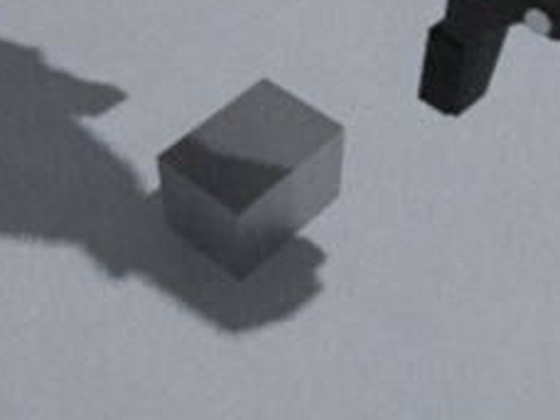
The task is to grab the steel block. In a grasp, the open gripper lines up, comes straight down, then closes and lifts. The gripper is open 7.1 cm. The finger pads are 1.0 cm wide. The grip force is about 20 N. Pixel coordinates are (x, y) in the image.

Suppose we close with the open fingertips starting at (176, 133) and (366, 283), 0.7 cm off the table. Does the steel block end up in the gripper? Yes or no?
Yes
